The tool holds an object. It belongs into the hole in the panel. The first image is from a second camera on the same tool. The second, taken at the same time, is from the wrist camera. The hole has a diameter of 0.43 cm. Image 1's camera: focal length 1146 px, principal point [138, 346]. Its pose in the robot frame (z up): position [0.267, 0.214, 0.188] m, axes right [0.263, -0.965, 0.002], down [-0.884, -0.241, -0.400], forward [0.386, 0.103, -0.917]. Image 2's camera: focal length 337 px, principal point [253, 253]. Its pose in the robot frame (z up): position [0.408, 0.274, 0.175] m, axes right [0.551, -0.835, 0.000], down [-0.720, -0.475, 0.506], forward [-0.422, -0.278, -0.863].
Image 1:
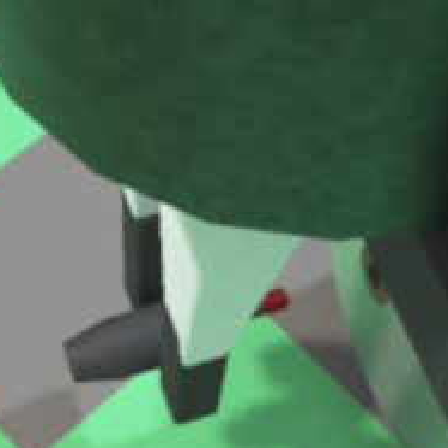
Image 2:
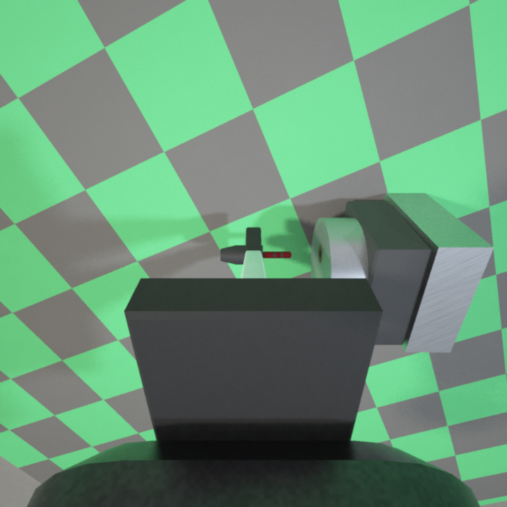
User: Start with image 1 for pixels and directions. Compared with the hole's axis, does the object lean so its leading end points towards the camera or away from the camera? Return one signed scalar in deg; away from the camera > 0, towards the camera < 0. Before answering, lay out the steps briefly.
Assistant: If it were straight, the object would be seen about 75° from end-on
It's seen about 75° from end-on
Its rear end leans 75 - 75 = 0°
Answer: 0
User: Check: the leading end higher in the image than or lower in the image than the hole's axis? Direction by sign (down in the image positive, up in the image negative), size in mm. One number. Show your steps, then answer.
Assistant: Leading end at [286, 297], hole at [374, 275]
Gap along the axis ≈ 14.7 mm
Pushed straight in, it lands at [375, 270]
Its miss has a component of 4.4 px up in the image
Scale that way ≈ 6.5 px/mm
Offset = 4.4 / 6.5 = 0.7 mm
Answer: -0.7
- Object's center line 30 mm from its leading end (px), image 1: [98, 353]
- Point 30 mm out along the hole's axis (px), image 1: [191, 330]
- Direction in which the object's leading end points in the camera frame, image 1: [0.95, -0.29, 0.13]
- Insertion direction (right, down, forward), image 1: [0.95, -0.29, 0.13]
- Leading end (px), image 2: [291, 254]
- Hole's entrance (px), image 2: [320, 253]
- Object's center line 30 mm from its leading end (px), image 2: [230, 254]
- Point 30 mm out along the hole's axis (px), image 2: [260, 253]
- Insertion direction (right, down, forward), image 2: [1.00, 0.00, 0.00]
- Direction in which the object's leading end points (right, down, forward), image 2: [1.00, 0.00, 0.00]
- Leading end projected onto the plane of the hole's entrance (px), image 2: [320, 254]
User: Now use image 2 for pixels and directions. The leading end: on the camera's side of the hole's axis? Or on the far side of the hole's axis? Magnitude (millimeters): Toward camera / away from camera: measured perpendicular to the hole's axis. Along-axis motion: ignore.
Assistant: Camera's side, 1.3 mm
